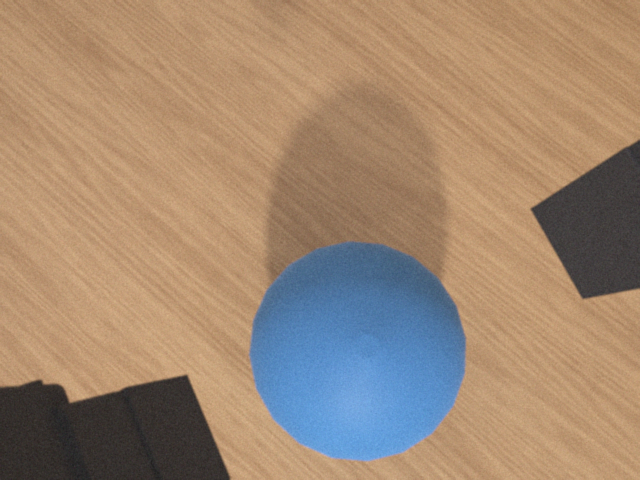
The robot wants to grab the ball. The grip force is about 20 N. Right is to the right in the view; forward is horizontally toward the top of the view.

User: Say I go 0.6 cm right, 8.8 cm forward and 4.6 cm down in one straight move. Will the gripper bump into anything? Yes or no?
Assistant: No
